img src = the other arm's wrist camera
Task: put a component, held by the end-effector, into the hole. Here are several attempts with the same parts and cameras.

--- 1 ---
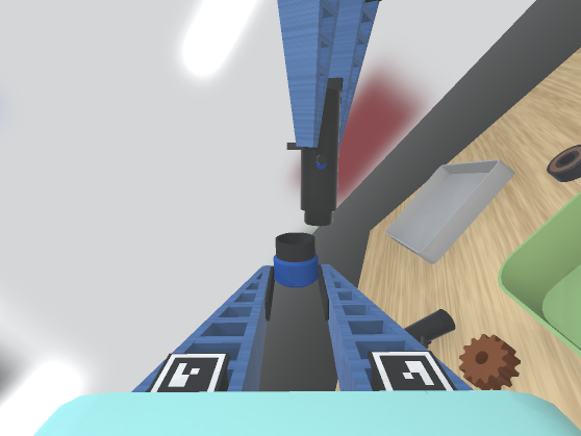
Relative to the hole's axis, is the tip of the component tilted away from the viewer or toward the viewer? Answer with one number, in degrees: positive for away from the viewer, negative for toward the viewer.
-1.4
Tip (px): (318, 222)

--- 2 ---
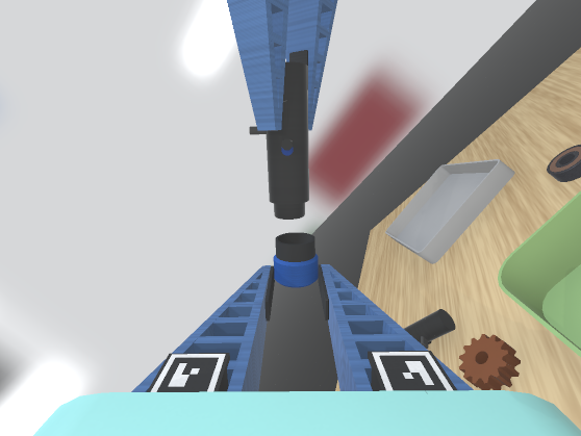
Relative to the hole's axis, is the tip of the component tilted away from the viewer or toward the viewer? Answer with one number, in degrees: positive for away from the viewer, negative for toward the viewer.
+0.6
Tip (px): (289, 215)

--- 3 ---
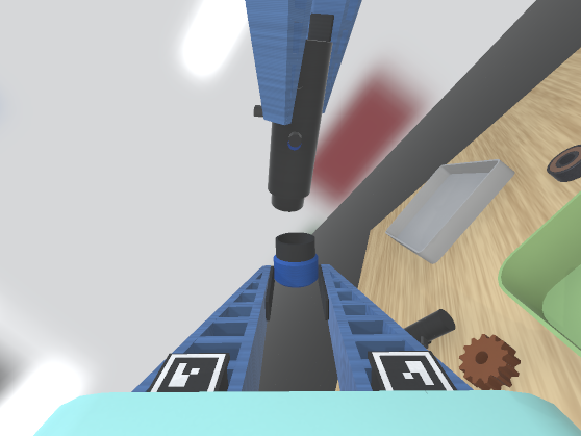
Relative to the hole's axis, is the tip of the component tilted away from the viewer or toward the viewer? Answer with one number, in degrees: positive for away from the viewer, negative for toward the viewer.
+17.2
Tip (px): (287, 204)

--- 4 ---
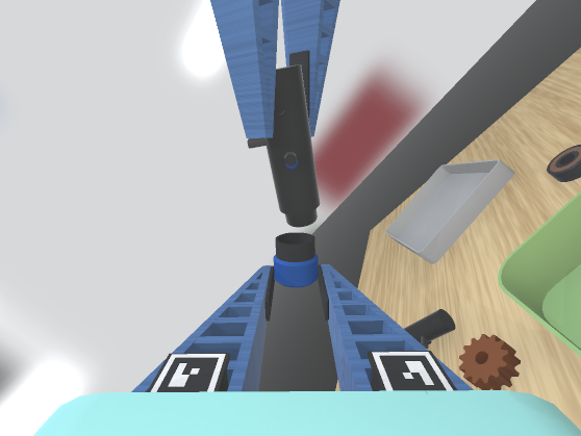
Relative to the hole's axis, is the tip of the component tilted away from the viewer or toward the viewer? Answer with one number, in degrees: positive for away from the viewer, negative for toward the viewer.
+13.7
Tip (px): (302, 219)

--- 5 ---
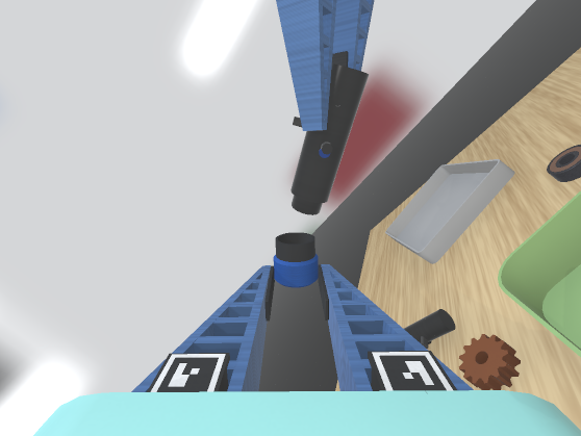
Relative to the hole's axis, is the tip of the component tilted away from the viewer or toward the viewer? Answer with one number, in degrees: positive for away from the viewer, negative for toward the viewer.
+9.4
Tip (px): (305, 208)

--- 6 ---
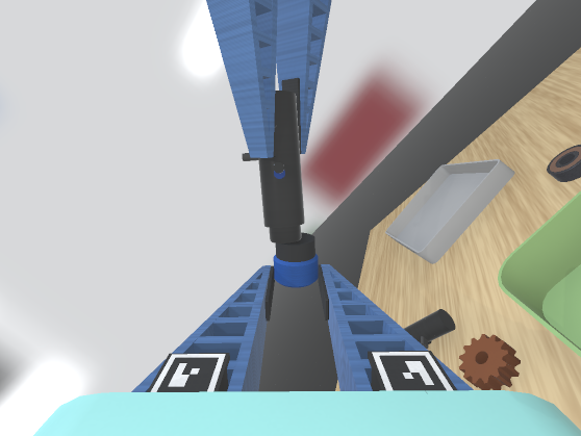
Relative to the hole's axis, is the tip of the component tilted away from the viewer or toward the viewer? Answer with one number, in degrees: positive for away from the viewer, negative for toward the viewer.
-6.7
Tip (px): (285, 239)

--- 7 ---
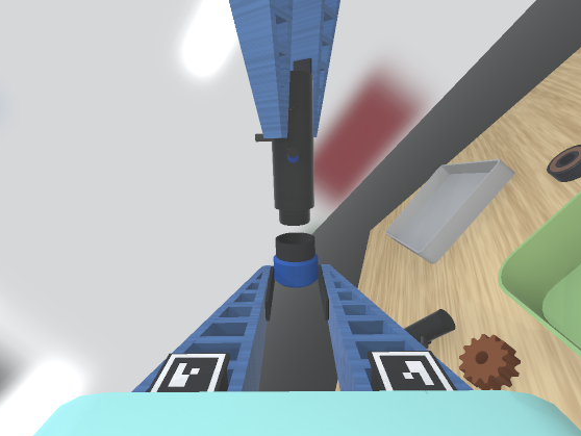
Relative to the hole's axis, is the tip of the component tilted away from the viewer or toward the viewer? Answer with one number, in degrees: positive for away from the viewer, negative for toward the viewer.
0.0
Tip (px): (294, 221)

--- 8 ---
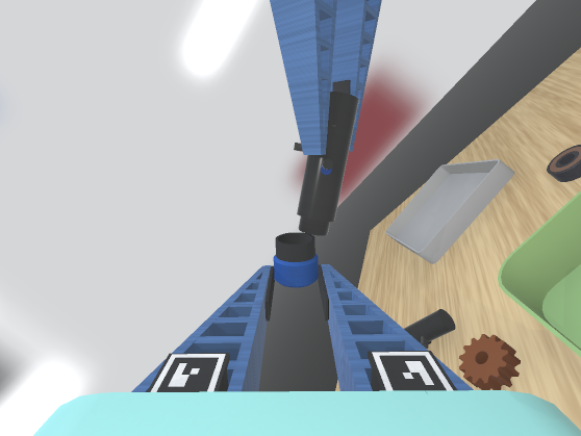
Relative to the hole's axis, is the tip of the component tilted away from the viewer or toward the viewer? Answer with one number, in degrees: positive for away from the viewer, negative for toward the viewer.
-6.5
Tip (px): (312, 232)
